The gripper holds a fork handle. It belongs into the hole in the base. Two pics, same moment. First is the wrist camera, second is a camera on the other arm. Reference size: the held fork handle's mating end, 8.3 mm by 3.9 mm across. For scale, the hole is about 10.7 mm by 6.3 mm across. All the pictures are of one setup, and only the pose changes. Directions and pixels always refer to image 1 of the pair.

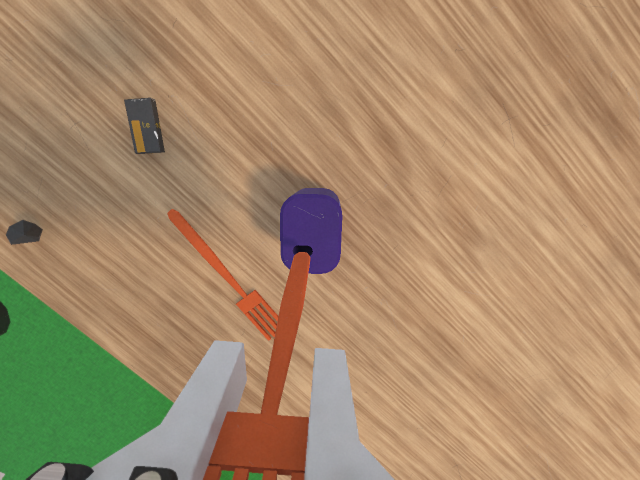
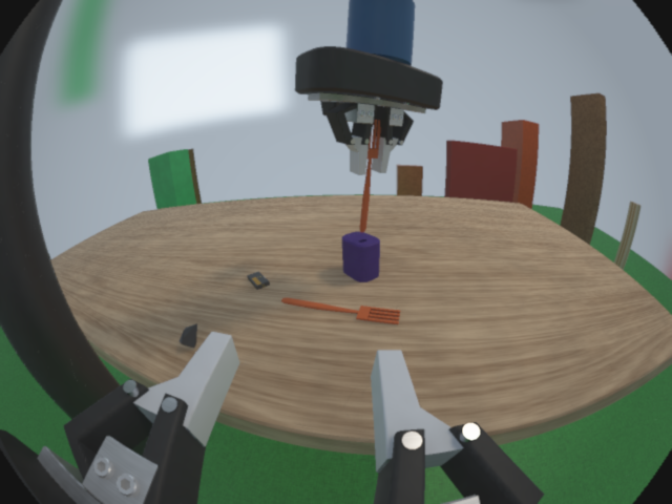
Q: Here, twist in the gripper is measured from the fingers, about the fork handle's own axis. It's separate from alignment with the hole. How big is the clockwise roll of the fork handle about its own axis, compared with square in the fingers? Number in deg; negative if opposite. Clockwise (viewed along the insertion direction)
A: 0
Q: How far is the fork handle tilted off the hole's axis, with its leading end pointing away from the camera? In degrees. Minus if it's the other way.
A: -9
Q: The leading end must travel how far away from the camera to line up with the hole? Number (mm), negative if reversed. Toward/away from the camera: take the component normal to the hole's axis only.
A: 1.6
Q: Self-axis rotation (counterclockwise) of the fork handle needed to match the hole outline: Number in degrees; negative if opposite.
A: 2

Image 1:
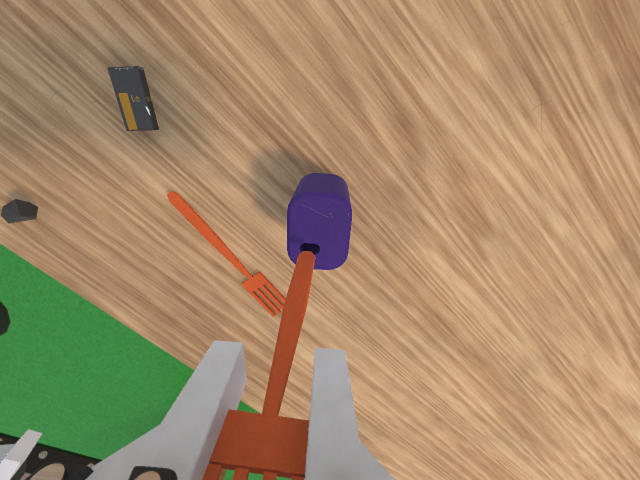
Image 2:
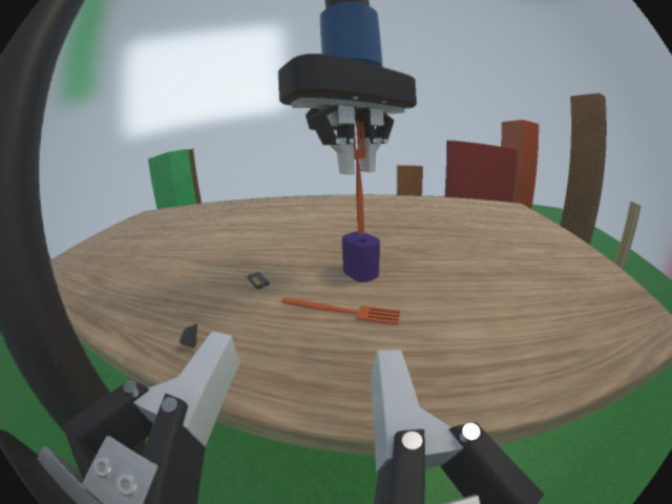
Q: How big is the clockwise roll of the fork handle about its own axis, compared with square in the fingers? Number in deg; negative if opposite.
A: 3
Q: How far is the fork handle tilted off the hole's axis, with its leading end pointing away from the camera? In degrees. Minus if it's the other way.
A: 0
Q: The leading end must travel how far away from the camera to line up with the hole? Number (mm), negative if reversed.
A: 1.3
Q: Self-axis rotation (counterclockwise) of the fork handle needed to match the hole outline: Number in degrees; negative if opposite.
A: 3

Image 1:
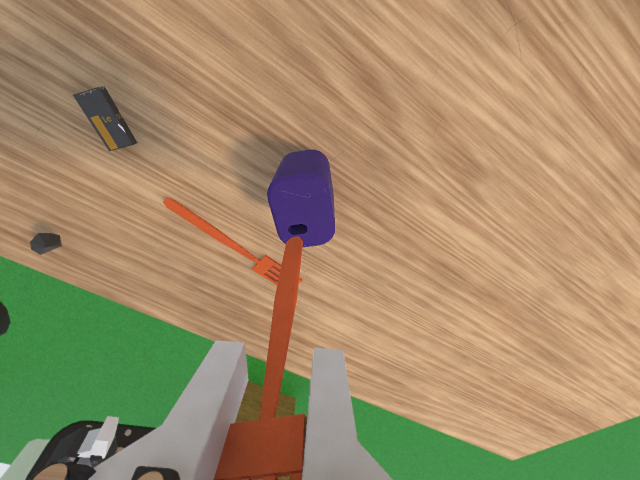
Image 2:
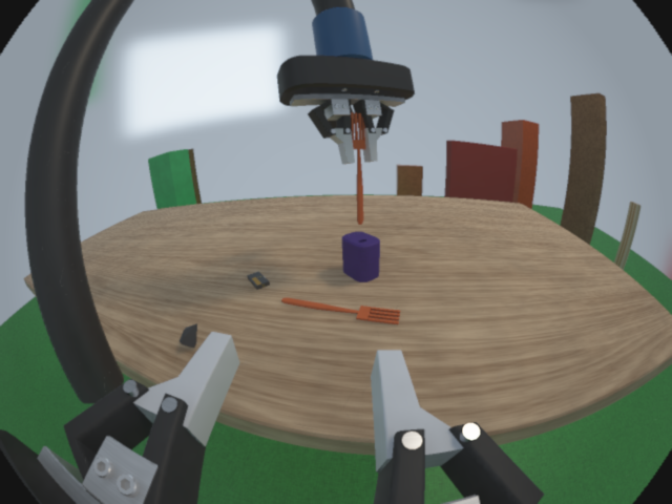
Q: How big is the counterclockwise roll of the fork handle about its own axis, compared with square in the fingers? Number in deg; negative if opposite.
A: 17
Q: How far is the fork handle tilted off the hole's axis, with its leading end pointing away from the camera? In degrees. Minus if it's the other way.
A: 2
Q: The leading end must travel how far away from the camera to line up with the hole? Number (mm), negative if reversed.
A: 5.1
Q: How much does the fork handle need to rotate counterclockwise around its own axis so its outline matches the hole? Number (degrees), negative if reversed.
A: -6
